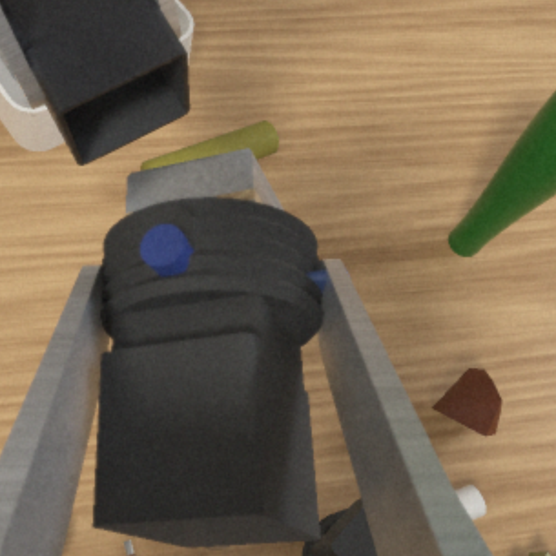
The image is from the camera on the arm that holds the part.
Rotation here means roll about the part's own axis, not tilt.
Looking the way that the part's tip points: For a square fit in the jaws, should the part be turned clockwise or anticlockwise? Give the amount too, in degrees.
Clockwise, 19 degrees
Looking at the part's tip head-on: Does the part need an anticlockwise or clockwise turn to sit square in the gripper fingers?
Anticlockwise
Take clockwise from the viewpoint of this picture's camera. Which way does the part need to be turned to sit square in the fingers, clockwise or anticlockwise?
Clockwise
